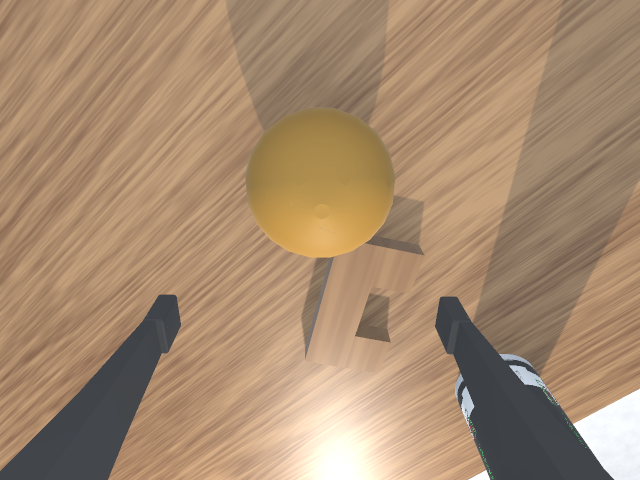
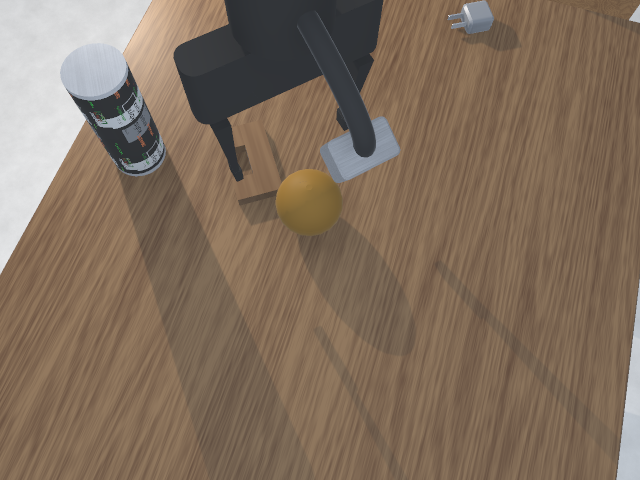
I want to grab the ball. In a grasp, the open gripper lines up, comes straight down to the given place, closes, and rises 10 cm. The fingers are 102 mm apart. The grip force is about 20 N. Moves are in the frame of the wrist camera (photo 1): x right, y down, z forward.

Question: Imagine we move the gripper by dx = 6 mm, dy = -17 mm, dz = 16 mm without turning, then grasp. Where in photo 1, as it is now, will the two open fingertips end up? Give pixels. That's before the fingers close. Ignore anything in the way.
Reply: [206, 264] and [441, 266]

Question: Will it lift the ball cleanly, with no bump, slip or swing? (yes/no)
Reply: no

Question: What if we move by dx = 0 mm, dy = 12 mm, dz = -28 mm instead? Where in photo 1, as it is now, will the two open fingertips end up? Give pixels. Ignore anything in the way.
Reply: [148, 363] and [461, 363]

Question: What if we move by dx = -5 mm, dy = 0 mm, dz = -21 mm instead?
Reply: [142, 321] and [440, 322]
